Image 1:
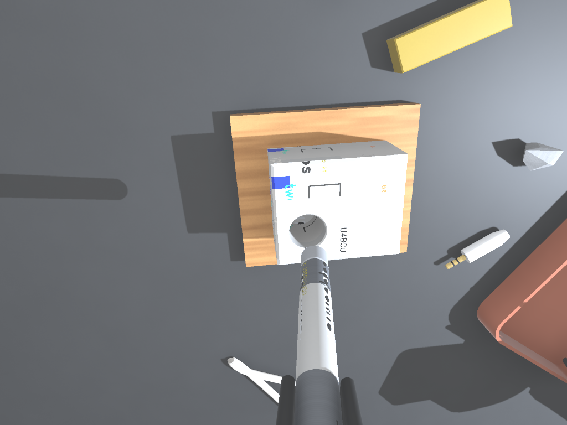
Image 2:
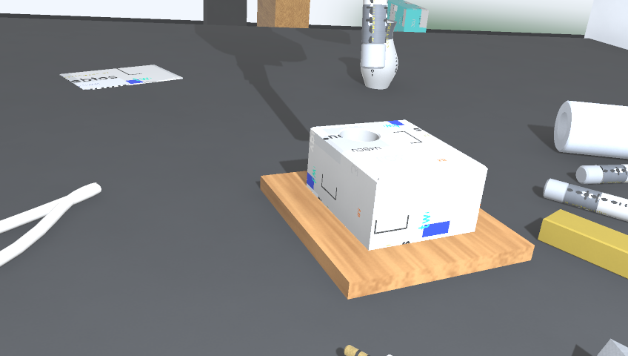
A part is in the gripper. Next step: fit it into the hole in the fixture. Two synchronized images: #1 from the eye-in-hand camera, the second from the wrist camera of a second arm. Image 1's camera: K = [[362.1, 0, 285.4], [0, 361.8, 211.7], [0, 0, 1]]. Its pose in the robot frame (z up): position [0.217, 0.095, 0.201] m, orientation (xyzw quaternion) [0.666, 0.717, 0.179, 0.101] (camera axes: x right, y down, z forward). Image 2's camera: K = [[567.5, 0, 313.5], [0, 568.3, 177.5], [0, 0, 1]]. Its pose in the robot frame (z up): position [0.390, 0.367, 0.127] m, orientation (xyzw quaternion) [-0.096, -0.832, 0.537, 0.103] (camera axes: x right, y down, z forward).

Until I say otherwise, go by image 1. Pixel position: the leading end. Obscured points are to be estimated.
(314, 256)
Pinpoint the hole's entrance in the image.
(307, 232)
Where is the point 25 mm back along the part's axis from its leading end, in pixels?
(315, 291)
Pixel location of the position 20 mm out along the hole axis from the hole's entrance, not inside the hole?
(314, 251)
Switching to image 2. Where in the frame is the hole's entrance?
(359, 134)
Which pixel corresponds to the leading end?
(372, 68)
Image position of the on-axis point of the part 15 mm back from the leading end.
(374, 34)
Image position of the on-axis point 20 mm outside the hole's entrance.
(363, 93)
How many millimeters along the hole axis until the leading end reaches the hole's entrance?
31.1 mm
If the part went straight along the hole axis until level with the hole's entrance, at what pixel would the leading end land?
(365, 132)
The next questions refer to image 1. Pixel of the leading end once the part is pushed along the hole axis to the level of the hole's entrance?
(303, 224)
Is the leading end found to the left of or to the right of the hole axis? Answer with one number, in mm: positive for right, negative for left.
-0.6
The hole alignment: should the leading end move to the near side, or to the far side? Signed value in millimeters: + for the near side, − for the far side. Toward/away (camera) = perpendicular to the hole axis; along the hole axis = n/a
-4.5
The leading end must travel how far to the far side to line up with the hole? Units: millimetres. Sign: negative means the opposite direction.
4.5
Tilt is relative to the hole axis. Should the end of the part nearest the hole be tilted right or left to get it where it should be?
left
